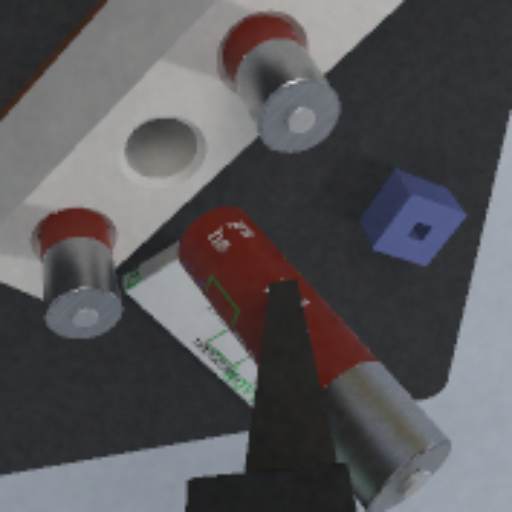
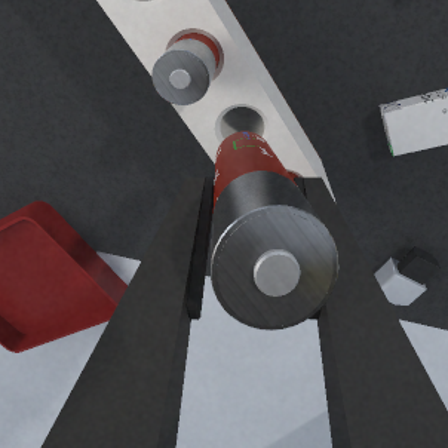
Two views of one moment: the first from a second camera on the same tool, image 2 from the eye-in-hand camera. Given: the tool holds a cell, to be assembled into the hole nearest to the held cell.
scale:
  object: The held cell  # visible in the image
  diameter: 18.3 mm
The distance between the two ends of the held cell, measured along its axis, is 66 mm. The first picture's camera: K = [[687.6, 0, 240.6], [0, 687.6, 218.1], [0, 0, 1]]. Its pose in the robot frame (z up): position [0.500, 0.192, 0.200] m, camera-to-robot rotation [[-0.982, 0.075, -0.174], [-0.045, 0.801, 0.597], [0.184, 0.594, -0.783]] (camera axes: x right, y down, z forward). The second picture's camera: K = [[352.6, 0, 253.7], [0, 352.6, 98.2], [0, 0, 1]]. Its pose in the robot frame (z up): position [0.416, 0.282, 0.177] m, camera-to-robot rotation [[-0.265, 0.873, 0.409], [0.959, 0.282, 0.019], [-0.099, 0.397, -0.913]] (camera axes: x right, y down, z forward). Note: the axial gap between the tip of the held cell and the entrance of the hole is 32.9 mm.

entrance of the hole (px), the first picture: (162, 153)
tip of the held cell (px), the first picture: (212, 238)
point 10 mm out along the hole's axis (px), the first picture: (170, 177)
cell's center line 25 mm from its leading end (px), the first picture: (275, 315)
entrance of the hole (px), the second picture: (242, 129)
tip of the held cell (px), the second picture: (244, 159)
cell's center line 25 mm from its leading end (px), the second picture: (250, 182)
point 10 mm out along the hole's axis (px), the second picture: (241, 140)
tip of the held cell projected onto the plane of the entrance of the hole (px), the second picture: (246, 118)
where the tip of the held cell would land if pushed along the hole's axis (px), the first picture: (183, 152)
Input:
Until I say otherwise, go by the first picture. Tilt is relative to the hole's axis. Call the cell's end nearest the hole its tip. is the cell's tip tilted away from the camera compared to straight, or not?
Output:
no
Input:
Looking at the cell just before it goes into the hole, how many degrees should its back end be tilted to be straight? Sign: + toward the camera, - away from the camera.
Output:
+5.5°
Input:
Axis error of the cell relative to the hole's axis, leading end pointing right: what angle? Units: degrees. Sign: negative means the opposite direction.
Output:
-16.2
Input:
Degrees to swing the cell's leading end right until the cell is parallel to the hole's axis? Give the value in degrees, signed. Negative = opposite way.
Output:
16.2
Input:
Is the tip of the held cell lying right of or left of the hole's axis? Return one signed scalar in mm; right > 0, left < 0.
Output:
5.0
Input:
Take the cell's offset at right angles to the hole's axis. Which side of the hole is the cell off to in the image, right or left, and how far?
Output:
Right, 5.0 mm
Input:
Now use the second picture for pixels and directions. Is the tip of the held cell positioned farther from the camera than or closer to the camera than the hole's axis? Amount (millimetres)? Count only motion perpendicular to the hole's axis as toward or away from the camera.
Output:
5.0 mm closer
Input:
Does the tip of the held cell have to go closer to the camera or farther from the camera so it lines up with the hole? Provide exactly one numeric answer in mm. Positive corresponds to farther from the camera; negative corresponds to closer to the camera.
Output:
5.0
